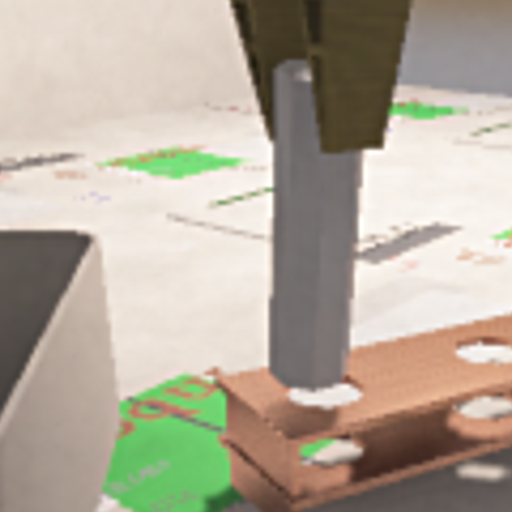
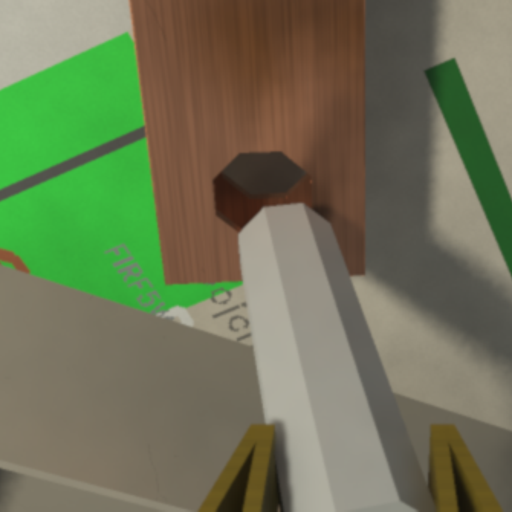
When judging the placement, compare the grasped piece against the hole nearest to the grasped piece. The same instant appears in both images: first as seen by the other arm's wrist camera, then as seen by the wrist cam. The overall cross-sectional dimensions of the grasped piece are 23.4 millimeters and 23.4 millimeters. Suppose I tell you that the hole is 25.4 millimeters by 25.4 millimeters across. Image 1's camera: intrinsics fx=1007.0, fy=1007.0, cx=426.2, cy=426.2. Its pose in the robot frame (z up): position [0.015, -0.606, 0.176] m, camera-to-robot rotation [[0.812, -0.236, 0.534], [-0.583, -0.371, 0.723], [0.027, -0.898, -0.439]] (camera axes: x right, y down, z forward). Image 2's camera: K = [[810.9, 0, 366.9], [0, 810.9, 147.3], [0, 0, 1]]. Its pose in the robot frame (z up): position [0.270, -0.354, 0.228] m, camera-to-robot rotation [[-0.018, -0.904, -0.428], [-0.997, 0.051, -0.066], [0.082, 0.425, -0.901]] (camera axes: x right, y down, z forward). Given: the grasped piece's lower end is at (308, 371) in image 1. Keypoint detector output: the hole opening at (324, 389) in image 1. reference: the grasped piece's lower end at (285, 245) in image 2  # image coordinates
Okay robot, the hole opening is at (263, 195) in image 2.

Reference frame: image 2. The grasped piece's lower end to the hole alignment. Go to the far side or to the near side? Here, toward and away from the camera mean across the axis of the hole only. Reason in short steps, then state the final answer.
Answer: Image 2: tip at (285, 245), hole at (263, 195)
Image 1: tip at (308, 371), hole at (324, 389)
Let g be the gap along the axis, d the offset away from image 2's camera, and s the offset to the right in image 2
s ≈ 6.3 mm
In image 2 it looks 12.2 mm out along the axis: 0.48 g + 0.88 d - 0.03 s = 12.2
In image 1 it looks 5.9 mm out along the axis: 0.91 g - 0.17 d - 0.37 s = 5.9
Solving: g = 10.6 mm, d = 8.3 mm
Answer: Near side

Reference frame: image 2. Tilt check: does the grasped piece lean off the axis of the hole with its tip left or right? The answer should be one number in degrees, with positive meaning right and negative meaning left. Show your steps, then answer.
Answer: Tip at (285, 245)
50 mm back along its center line: (319, 375)
If it were straight, that would be at (283, 379)
The difference has a component of 36.2 px right
At about 5.01 px/mm, that's 36.2 / 5.01 = 7.2 mm
Its back end leans asin(7.2 / 50) = 8° that way, so its tip points left
Answer: -8
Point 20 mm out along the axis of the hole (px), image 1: (323, 333)
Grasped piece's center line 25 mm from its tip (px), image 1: (311, 300)
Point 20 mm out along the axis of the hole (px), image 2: (260, 235)
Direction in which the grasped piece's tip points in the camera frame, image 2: [-0.23, -0.42, 0.88]
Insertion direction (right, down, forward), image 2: [-0.08, -0.43, 0.90]
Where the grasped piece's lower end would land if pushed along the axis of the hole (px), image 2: (285, 224)
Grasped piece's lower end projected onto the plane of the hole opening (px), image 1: (308, 401)

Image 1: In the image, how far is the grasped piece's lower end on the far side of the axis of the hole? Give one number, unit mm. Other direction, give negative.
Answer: -9.1

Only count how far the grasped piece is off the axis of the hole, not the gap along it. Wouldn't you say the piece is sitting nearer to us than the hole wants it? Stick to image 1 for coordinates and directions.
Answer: Yes
